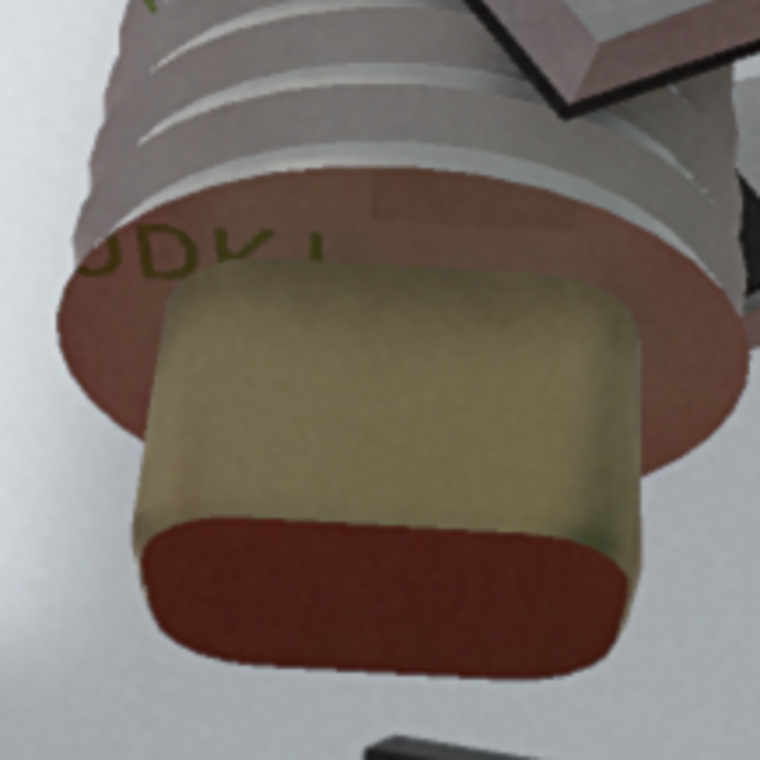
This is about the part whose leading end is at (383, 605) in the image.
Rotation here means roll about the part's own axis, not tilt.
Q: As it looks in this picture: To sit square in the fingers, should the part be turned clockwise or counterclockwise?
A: Clockwise
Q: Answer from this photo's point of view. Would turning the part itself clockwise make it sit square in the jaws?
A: Yes
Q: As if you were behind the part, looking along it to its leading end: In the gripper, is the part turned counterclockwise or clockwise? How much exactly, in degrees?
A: Clockwise, 13°
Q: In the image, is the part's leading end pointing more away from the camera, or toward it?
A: Toward
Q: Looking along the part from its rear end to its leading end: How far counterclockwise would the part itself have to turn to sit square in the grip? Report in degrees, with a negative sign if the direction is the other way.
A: 13
